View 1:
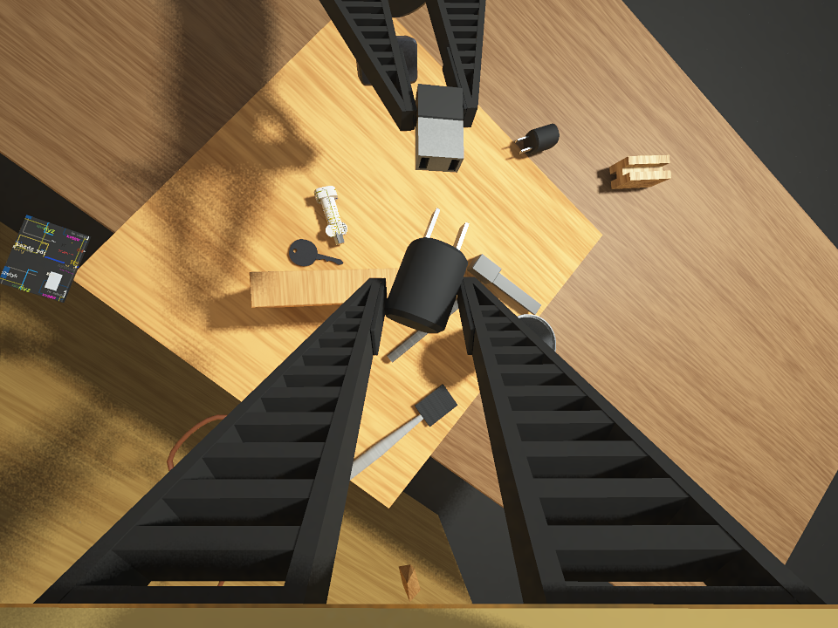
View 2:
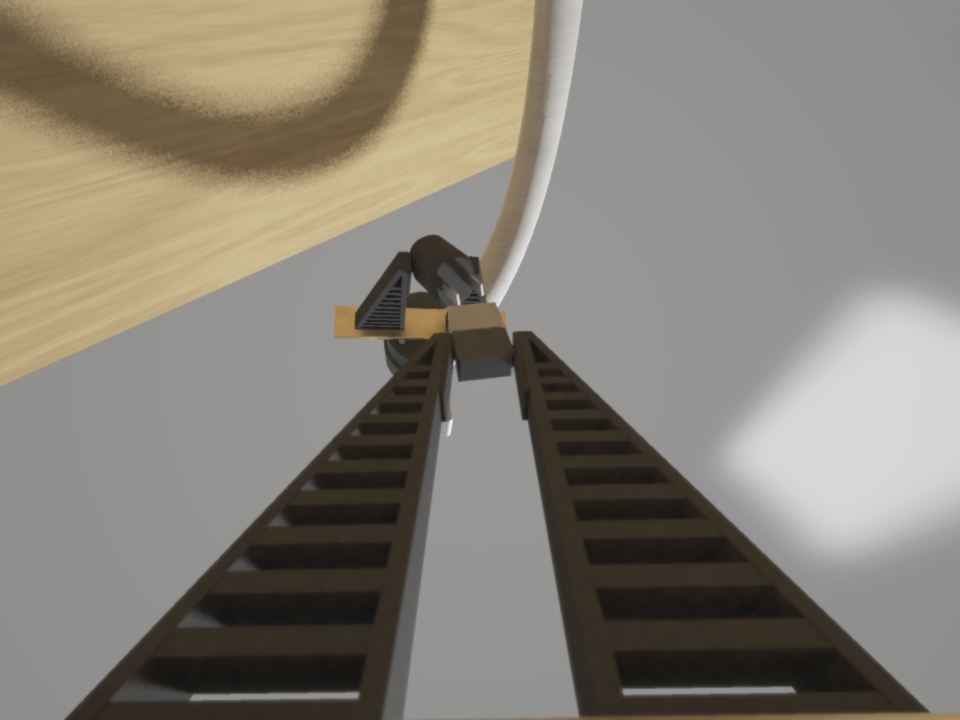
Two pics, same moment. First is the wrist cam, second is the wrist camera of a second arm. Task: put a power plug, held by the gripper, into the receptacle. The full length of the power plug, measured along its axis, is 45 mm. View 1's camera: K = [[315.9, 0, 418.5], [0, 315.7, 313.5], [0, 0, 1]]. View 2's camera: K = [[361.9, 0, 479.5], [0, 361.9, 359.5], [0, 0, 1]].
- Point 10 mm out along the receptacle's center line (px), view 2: [468, 302]
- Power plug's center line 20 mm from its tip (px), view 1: [433, 263]
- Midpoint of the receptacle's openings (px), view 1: [438, 164]
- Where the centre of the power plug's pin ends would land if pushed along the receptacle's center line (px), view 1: [449, 157]
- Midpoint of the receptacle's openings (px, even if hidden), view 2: [471, 315]
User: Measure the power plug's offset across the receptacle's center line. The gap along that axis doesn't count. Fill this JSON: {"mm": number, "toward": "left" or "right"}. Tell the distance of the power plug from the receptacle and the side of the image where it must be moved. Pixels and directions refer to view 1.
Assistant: {"mm": 4.4, "toward": "left"}
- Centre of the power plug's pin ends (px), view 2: [470, 294]
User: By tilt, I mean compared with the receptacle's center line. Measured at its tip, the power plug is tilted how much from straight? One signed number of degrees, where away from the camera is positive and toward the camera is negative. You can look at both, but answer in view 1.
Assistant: +6°
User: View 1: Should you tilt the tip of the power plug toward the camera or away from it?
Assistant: toward
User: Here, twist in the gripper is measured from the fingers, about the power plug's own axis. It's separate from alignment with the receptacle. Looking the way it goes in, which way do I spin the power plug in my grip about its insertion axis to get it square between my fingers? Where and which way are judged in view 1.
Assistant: Counterclockwise
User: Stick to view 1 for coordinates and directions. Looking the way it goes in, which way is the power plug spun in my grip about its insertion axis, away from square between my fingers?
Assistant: Clockwise
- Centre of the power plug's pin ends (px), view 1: [450, 218]
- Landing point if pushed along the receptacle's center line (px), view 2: [479, 326]
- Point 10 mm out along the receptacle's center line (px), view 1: [439, 187]
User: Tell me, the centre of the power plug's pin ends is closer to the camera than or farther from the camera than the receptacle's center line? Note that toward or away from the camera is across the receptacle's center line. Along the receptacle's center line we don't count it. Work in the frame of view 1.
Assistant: Closer
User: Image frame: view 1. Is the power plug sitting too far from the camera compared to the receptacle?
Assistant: No
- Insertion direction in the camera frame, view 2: [0.17, 0.64, -0.75]
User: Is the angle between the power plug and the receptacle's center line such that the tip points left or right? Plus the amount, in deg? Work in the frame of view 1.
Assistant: 20° right
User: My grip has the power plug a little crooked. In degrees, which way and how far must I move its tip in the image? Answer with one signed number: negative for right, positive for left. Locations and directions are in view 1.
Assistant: 20°
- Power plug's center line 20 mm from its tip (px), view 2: [450, 277]
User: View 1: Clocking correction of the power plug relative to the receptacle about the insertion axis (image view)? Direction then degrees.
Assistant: CCW 7 deg
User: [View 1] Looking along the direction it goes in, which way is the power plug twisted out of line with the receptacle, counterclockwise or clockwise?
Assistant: It's twisted 7° clockwise out of line.
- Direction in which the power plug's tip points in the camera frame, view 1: [0.34, -0.93, 0.15]
